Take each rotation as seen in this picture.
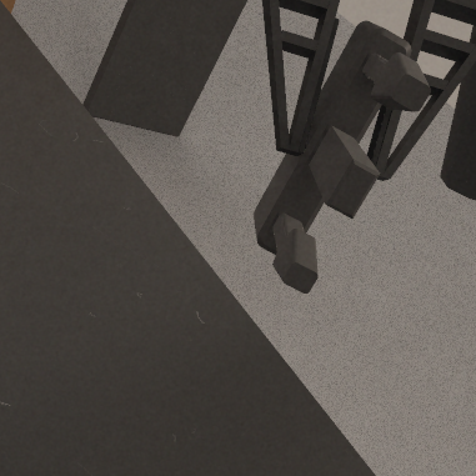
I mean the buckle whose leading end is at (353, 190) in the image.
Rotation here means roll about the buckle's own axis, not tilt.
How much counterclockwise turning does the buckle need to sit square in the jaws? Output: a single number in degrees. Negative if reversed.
12
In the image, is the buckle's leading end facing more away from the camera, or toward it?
toward
